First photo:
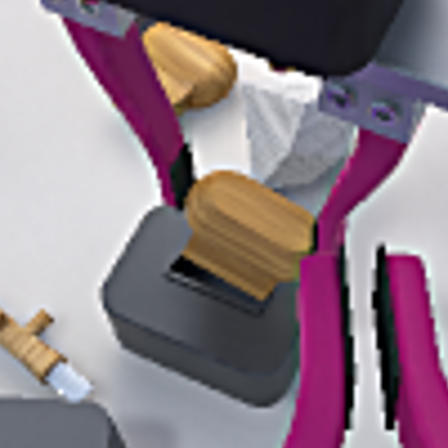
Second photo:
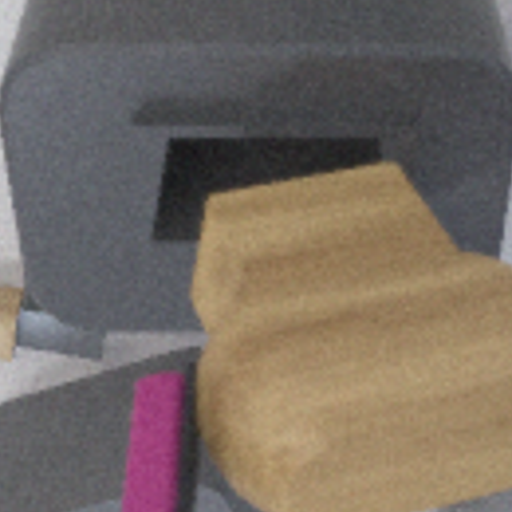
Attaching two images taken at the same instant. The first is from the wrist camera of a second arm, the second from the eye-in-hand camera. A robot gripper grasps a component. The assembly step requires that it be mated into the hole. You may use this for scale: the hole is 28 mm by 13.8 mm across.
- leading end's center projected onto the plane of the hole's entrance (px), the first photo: (232, 271)
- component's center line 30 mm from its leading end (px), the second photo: (407, 406)
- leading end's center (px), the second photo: (299, 222)
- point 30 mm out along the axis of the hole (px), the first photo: (214, 215)
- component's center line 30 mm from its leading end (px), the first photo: (257, 222)
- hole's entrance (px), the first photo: (222, 268)
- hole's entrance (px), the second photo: (273, 191)
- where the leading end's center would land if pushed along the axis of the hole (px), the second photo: (298, 189)
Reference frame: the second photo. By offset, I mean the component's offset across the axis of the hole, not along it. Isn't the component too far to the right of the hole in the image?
Yes
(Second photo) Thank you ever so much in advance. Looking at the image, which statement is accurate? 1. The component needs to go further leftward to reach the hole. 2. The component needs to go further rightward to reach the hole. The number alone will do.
1
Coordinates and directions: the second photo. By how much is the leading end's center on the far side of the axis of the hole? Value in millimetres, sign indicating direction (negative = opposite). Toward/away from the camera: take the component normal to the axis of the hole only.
-0.1
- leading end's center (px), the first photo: (230, 261)
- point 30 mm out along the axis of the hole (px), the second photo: (273, 375)
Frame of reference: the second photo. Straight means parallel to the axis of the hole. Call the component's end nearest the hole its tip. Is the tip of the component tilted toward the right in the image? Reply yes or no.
no
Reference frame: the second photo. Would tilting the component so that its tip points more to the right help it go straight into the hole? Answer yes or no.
yes
